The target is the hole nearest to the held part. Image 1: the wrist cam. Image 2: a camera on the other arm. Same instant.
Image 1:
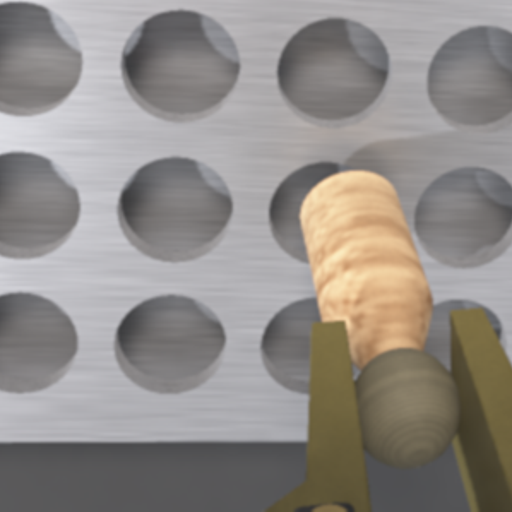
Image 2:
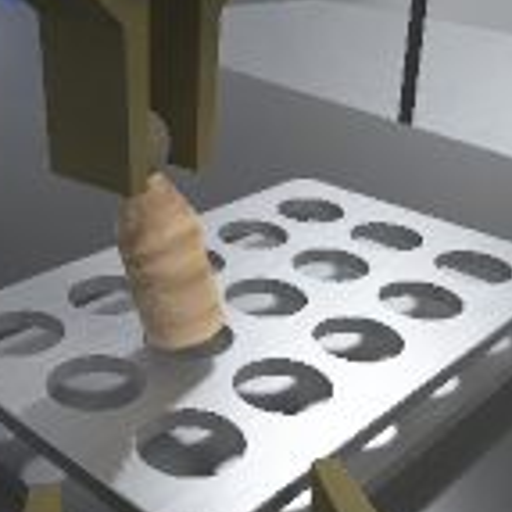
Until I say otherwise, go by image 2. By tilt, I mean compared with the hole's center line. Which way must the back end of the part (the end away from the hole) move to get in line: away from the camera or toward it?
Toward it
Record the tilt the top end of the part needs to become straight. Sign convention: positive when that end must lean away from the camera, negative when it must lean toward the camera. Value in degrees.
-5°
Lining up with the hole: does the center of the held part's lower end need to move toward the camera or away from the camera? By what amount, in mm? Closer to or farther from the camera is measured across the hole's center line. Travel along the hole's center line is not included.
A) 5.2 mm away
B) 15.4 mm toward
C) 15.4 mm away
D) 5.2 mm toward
A
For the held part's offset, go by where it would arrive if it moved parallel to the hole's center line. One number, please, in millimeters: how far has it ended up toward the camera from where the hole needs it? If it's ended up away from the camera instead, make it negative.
+5.2 mm
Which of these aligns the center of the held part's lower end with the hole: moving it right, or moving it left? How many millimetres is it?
right, 0.6 mm
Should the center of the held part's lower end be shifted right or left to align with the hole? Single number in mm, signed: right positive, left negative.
0.6
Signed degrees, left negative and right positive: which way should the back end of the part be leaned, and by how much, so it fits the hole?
+17°
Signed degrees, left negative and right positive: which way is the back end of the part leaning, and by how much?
-17°
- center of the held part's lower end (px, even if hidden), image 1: (349, 209)
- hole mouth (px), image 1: (324, 214)
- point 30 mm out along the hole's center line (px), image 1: (334, 294)
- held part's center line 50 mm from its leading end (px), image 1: (414, 441)
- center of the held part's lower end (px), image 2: (186, 330)
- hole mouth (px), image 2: (188, 335)
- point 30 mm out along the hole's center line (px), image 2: (191, 215)
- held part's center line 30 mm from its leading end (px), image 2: (149, 206)
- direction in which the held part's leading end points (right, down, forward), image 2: [0.27, 0.93, 0.25]
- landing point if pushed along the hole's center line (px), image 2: (185, 347)
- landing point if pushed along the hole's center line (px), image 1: (347, 199)
